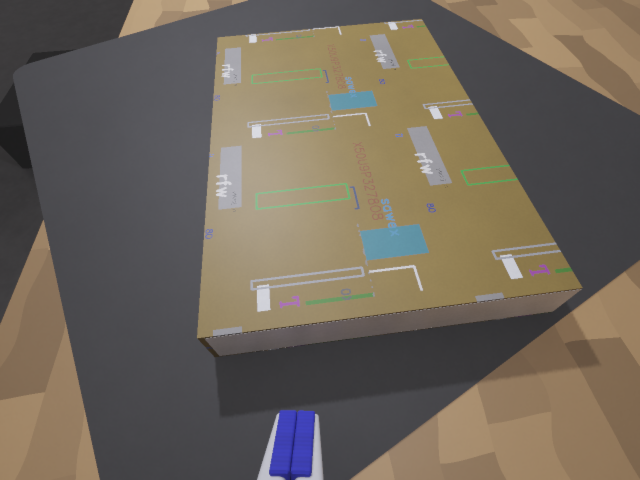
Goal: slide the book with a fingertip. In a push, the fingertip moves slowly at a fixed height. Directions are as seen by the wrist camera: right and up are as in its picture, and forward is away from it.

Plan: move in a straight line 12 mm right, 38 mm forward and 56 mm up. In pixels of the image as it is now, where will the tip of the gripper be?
(332, 238)

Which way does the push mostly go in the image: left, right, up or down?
up

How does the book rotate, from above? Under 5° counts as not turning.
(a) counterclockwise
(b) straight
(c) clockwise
b

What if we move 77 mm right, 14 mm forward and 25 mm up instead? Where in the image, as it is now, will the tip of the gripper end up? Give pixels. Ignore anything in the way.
(529, 330)
